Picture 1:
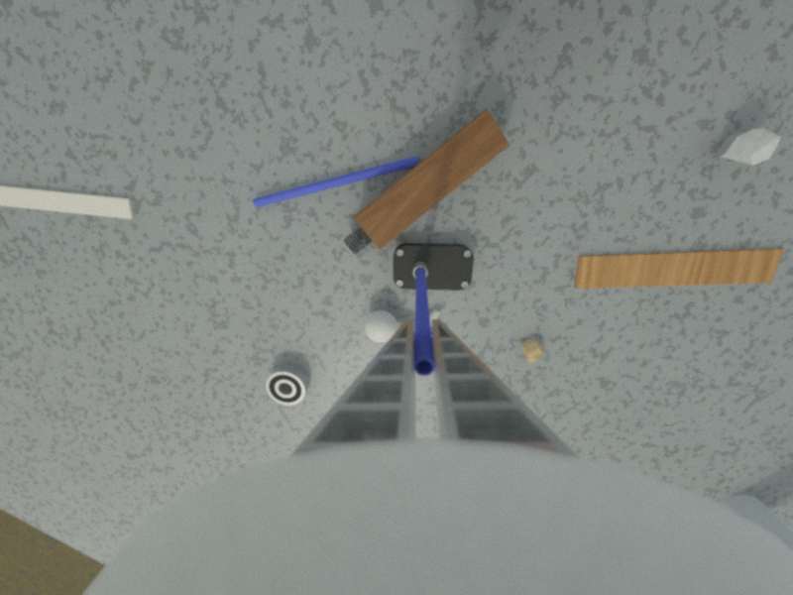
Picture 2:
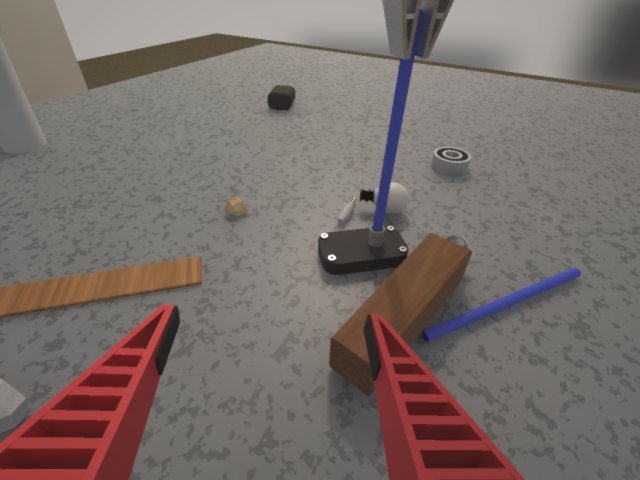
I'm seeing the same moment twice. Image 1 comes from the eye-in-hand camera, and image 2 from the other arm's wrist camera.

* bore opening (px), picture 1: (420, 272)
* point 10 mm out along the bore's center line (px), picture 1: (420, 276)
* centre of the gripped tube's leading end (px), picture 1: (420, 272)
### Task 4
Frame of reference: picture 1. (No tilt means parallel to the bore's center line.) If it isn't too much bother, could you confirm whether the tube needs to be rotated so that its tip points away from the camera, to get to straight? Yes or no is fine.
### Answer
No
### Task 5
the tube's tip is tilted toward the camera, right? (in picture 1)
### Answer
no
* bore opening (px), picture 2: (377, 228)
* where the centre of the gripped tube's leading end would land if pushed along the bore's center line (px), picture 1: (420, 272)
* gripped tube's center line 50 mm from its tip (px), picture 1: (421, 292)
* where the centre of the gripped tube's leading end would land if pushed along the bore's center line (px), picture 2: (377, 228)
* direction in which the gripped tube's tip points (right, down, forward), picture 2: [-0.03, 0.75, 0.66]
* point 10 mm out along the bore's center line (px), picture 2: (379, 216)
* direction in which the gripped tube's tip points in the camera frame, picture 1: [0.07, -0.28, 0.96]
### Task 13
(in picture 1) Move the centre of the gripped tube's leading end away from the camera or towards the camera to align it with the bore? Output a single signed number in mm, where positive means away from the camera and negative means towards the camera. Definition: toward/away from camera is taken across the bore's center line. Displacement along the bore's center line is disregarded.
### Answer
0.1
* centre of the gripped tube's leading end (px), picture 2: (377, 227)
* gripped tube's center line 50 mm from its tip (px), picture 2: (388, 165)
